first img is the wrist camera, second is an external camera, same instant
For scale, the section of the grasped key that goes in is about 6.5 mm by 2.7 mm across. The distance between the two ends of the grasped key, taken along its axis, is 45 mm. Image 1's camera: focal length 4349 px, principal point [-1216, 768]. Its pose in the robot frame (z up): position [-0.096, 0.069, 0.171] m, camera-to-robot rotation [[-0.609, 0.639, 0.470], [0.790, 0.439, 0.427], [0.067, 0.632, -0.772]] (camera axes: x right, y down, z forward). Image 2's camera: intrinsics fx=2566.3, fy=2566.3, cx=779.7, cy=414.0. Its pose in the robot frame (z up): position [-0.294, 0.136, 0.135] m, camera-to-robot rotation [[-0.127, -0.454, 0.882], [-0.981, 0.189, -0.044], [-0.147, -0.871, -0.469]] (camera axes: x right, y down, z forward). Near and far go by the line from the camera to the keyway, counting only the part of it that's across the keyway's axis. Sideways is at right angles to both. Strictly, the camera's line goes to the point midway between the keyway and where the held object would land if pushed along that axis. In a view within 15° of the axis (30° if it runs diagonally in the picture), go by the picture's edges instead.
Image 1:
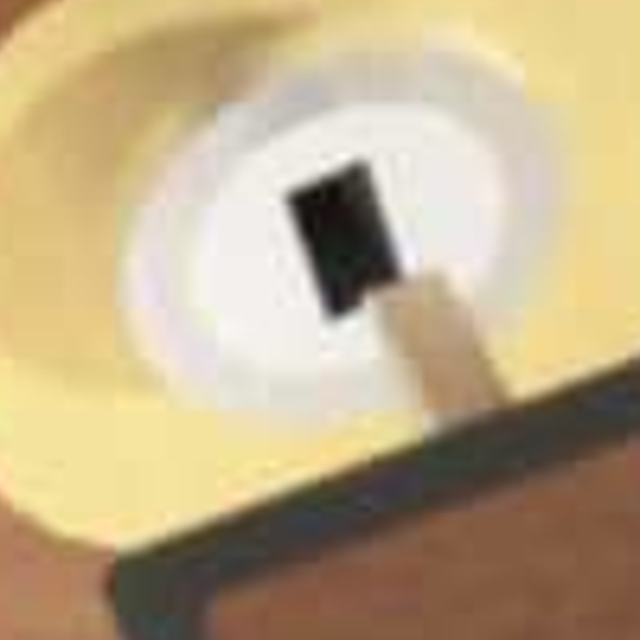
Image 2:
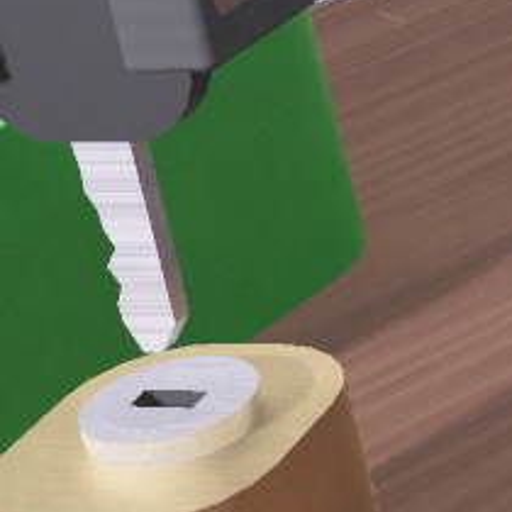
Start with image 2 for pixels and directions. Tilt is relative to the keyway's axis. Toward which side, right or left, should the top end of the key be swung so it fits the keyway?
left

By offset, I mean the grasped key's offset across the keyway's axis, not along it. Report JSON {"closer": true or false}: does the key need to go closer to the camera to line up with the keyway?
{"closer": false}

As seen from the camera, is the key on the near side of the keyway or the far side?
near

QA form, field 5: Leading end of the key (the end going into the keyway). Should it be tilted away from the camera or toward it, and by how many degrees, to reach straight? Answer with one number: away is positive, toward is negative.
2°

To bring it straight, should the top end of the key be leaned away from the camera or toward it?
Lean it 2 degrees toward the camera.
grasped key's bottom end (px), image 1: [402, 301]
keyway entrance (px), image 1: [346, 241]
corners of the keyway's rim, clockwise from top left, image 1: [281, 192], [366, 155], [409, 290], [326, 325]
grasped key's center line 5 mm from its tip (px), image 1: [443, 376]
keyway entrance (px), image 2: [169, 398]
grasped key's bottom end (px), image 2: [160, 345]
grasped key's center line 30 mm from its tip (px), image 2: [83, 46]
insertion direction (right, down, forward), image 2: [0.15, 0.87, 0.47]
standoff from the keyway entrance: 6.0 mm
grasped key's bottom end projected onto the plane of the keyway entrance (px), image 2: [176, 401]
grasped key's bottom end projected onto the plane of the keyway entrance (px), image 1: [348, 217]

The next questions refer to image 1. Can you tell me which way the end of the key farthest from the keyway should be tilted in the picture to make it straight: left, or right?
Right

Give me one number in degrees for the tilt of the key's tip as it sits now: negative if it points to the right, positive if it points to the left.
-3°
